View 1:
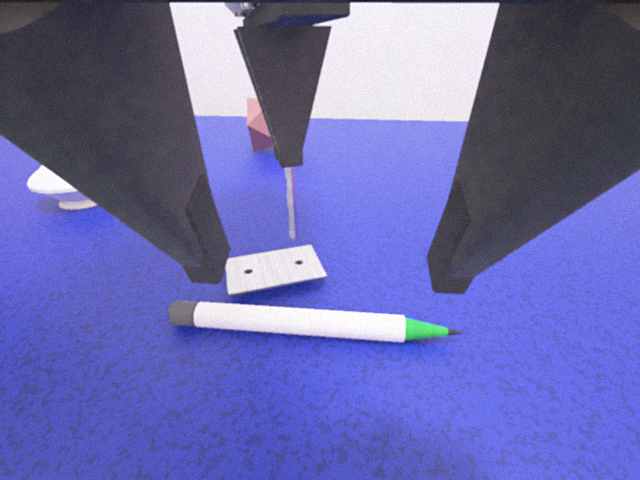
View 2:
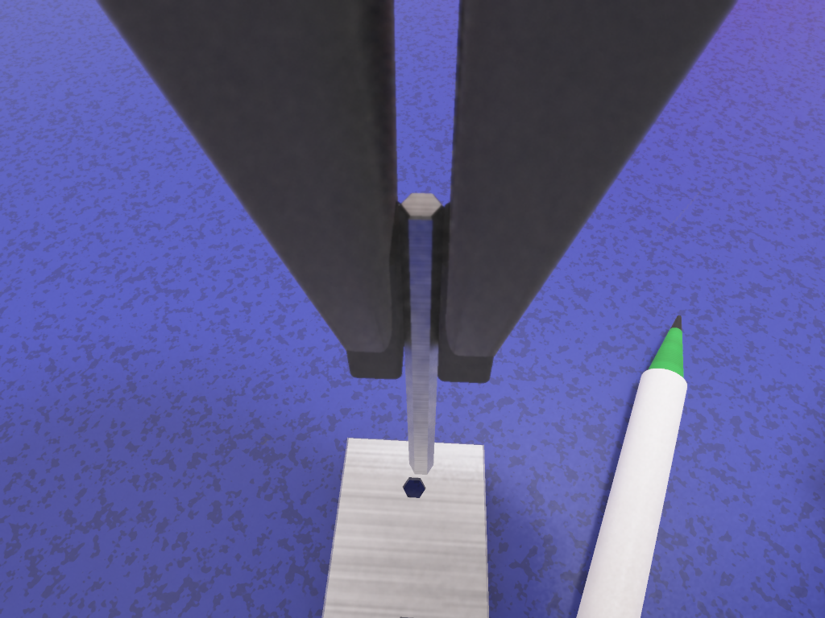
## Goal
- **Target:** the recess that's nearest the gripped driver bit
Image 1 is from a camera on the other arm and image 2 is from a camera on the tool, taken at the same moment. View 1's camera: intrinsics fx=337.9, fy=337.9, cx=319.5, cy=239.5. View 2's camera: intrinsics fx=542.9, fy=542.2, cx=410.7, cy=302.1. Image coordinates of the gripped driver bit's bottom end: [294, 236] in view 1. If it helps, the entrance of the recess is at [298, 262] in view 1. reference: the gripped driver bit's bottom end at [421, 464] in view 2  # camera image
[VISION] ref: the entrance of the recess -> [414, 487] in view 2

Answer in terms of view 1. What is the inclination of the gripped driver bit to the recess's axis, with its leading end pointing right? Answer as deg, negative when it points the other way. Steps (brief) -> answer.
Leading end at [294, 236]
30 mm back along its center line: [290, 178]
If it were straight, that would be at [290, 179]
The difference has a component of 0.3 px right
At about 2.22 px/mm, that's 0.3 / 2.22 = 0.1 mm
Its top leans asin(0.1 / 30) = 0° that way
So: 0
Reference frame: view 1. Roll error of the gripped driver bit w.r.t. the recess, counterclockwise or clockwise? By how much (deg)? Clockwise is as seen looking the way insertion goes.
0 deg
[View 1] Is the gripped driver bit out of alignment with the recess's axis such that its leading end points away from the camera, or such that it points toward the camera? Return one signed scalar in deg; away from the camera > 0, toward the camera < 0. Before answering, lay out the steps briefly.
Leading end at [294, 236]
30 mm back along its center line: [290, 178]
If it were straight, that would be at [290, 179]
The difference has a component of 0.3 px away from the camera
At about 0.77 px/mm, that's 0.3 / 0.77 = 0.4 mm
Its top leans asin(0.4 / 30) = 1° that way, so its leading end points toward the camera
So: -1
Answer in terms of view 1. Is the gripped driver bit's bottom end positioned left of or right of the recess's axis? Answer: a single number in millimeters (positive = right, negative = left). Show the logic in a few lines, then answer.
Leading end at [294, 236], recess at [298, 262]
Gap along the axis ≈ 16.7 mm
Pushed straight in, it lands at [296, 264]
Its miss has a component of 3.0 px left
Scale that way ≈ 1.91 px/mm
Offset = 3.0 / 1.91 = 1.6 mm
So: -1.6
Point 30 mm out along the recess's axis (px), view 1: [295, 210]
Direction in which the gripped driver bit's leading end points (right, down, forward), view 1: [0.02, 0.87, 0.49]
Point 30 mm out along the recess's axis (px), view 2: [414, 421]
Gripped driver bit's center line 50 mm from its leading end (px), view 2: [421, 286]
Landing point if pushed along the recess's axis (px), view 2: [420, 496]
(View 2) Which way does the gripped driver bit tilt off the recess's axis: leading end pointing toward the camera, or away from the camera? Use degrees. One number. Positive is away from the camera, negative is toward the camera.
0
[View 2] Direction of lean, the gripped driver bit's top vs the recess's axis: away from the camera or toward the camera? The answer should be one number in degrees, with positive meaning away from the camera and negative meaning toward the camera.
0
